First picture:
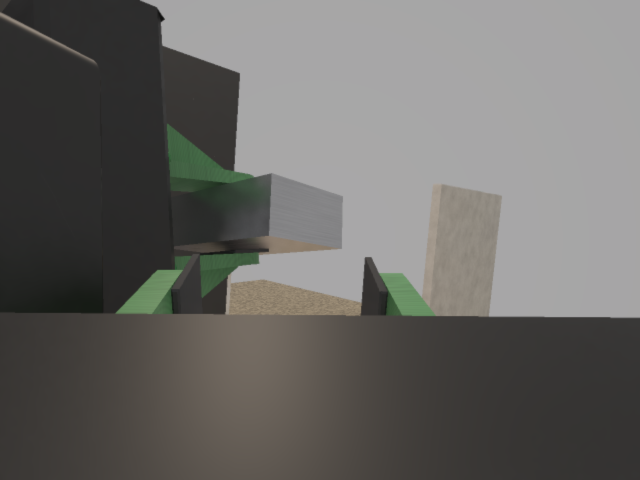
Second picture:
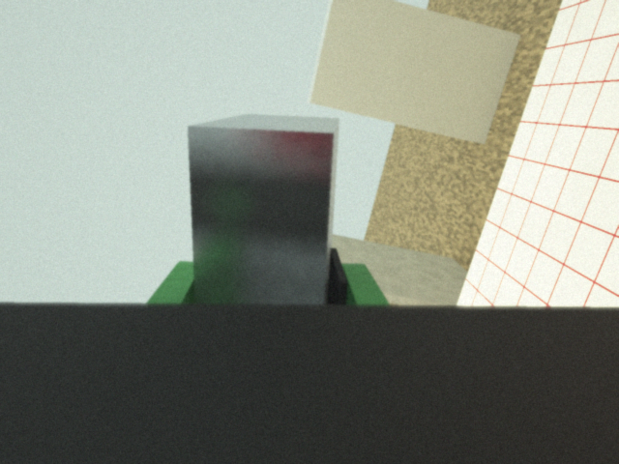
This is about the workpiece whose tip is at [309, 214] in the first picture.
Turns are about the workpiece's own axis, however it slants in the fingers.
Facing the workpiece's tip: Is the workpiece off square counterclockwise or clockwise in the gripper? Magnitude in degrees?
8 degrees clockwise
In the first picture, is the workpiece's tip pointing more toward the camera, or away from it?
toward
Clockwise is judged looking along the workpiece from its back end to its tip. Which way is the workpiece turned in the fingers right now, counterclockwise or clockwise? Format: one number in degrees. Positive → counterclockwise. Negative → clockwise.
+8
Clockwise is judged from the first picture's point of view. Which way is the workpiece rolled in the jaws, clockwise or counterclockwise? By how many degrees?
8 degrees clockwise
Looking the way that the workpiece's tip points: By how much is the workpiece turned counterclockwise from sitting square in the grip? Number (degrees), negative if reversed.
+8
